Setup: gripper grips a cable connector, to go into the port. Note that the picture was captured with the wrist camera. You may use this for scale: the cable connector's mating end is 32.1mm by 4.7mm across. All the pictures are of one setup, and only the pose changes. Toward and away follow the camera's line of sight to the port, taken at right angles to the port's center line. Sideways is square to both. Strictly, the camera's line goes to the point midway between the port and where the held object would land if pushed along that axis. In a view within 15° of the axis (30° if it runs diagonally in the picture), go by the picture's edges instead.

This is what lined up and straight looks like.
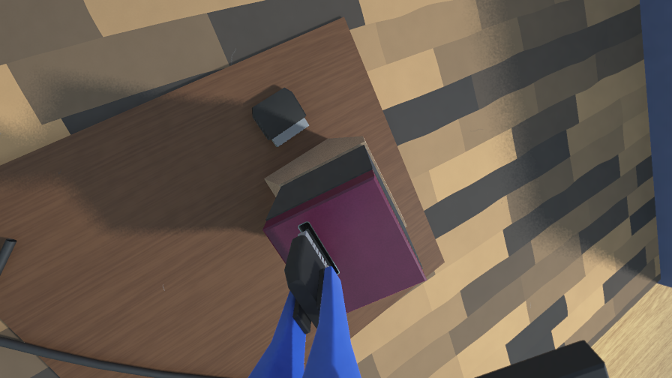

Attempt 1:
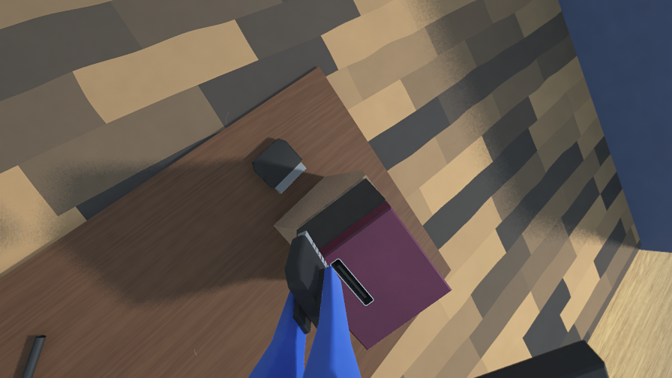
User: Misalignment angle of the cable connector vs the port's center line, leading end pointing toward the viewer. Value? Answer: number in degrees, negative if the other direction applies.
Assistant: 4
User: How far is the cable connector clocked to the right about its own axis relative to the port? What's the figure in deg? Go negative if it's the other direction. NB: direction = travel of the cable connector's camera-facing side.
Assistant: 9
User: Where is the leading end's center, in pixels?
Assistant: (318, 258)
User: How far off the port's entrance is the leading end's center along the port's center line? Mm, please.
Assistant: 12.9 mm

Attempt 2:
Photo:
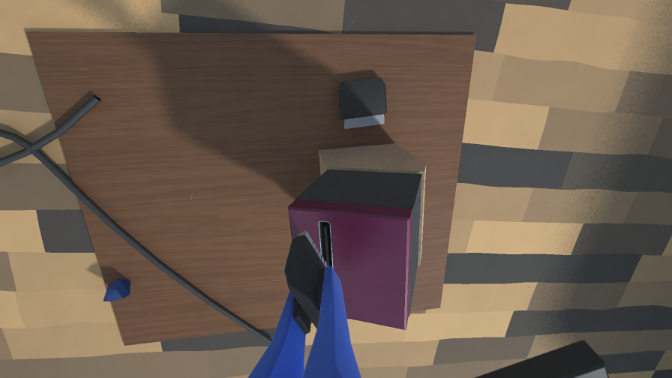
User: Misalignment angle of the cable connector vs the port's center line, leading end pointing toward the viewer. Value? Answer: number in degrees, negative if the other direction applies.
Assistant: -10
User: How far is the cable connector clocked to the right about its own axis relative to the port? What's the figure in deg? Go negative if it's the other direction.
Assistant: -24
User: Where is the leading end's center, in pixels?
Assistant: (318, 258)
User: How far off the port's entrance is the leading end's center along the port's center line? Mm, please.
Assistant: 10.8 mm

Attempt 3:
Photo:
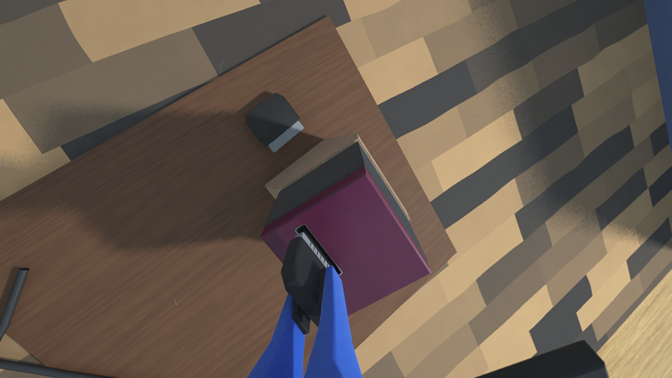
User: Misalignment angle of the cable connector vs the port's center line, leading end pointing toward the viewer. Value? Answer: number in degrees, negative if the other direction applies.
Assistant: 0
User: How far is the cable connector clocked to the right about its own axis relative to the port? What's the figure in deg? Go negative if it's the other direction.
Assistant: 0
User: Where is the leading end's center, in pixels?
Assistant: (318, 258)
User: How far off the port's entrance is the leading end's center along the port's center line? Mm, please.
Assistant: 6.0 mm

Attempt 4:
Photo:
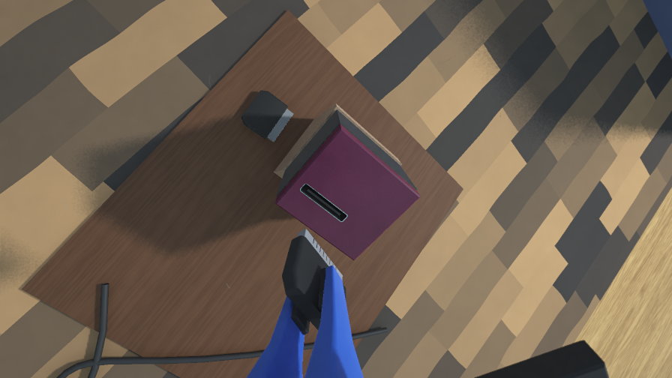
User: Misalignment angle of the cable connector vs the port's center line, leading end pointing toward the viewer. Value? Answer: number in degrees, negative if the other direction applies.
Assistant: 5
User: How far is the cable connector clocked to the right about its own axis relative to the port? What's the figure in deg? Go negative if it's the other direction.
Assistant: 17
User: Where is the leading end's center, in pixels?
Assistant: (321, 254)
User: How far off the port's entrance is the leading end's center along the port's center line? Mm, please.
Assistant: 46.6 mm

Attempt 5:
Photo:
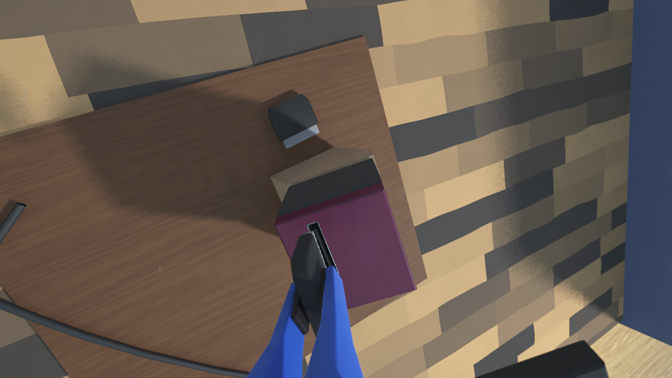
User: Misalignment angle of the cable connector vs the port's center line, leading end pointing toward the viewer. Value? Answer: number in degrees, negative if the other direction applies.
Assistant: -4
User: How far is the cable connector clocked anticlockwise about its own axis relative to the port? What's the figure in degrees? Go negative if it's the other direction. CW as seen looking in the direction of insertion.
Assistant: -2
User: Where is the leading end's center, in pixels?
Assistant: (319, 261)
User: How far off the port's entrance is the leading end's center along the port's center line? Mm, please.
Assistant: 18.7 mm

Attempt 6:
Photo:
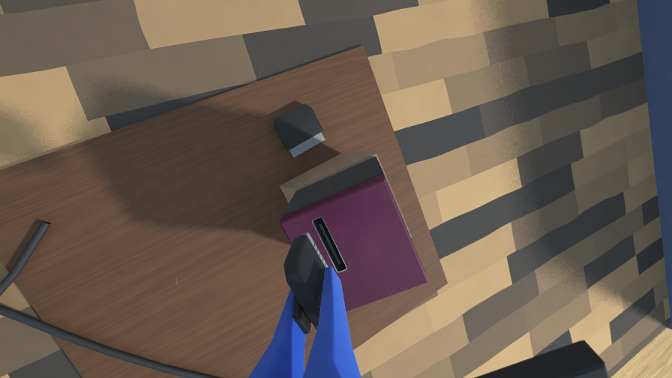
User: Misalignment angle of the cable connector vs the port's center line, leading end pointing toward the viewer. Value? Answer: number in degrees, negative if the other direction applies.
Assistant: 0
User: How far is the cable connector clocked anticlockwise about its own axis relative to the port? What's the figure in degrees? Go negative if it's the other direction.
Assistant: 3
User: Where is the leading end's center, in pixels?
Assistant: (320, 261)
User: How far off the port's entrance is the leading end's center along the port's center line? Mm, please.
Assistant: 20.0 mm

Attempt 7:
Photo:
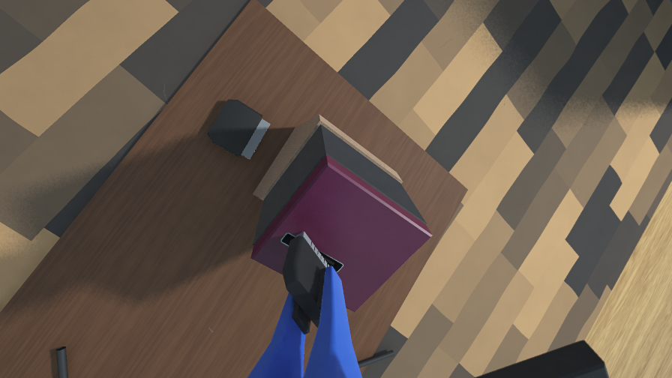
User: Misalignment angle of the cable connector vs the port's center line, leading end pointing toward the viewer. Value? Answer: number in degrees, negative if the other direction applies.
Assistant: -5
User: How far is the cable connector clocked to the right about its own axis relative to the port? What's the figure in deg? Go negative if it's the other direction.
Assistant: 21
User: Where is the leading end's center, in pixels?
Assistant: (318, 258)
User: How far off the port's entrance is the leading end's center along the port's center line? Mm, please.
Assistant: 2.1 mm
